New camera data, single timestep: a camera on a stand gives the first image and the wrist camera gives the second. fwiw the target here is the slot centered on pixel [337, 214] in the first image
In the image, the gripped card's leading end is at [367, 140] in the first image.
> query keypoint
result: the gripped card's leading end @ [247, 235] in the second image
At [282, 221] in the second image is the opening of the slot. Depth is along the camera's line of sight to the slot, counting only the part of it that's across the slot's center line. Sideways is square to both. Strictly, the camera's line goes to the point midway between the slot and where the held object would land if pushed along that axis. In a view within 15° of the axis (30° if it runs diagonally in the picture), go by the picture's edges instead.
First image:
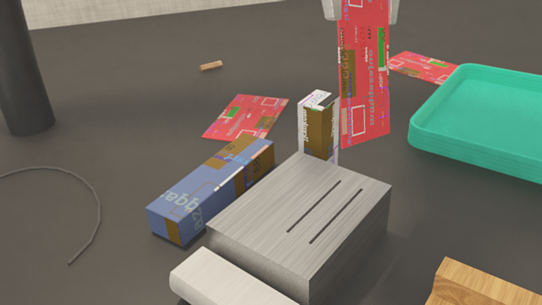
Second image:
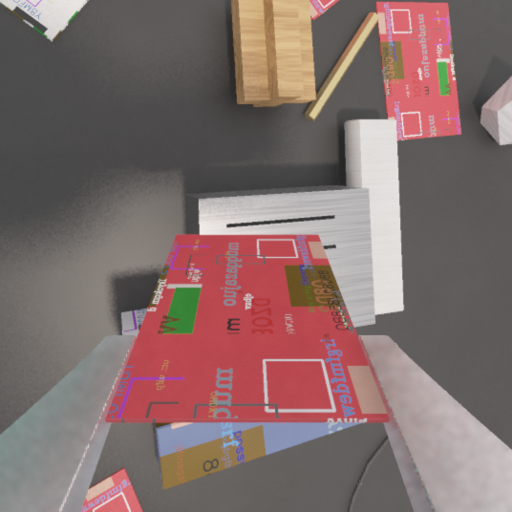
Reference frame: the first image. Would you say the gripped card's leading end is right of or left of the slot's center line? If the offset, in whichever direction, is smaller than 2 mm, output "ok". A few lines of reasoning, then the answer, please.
Tip at [367, 140], slot at [337, 214]
Gap along the axis ≈ 33.4 mm
Pushed straight in, it lands at [363, 188]
Its miss has a component of 24.6 px right
Scale that way ≈ 1.8 px/mm
Offset = 24.6 / 1.8 = 13.7 mm
=> right

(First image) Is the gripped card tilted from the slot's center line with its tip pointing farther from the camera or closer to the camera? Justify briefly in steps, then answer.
If it were straight, the gripped card would be seen about 58° from end-on
It's seen about 81° from end-on
Its tail end leans 81 - 58 = 23° farther from the camera, so its tip points closer to the camera
=> closer

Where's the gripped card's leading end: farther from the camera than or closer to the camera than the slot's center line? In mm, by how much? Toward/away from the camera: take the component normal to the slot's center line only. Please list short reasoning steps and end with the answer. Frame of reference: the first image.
The first image: tip at [367, 140], slot at [337, 214]
The second image: tip at [247, 235], slot at [282, 221]
Let g be the gap along the axis, d the offset away from the first image's camera, and s the offset to the right in the first image
s ≈ 13.7 mm
In the first image it looks 40.9 mm out along the axis: 0.76 g + 0.65 d - 0.02 s = 40.9
In the second image it looks -11.3 mm out along the axis: 0.39 g - 0.61 d - 0.69 s = -11.3
Solving: g = 33.4 mm, d = 24.4 mm
=> 24.4 mm farther

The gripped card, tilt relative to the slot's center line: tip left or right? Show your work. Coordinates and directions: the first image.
Tip at [367, 140]
50 mm back along its center line: [365, 46]
If it were straight, that would be at [373, 52]
The difference has a component of 8.0 px left
At about 2.02 px/mm, that's 8.0 / 2.02 = 4.0 mm
Its tail end leans asin(4.0 / 50) = 5° that way, so its tip points right
=> right
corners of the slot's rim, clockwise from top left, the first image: [360, 188], [363, 189], [311, 243], [308, 242]
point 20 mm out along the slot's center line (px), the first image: [338, 185]
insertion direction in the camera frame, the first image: [0.05, 0.84, 0.55]
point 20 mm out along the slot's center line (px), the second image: [300, 226]
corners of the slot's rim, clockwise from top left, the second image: [227, 223], [333, 215], [333, 218], [227, 227]
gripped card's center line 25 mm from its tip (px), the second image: [247, 266]
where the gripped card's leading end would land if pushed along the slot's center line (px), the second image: [225, 224]

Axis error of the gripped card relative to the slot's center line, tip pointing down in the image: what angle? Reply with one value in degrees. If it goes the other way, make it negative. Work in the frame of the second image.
-20

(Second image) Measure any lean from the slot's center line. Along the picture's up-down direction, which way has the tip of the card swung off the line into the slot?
Upward

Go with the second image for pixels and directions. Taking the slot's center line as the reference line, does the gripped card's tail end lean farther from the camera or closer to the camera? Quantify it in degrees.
11 deg closer

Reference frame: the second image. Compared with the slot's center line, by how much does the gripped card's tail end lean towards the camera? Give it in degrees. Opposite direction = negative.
11
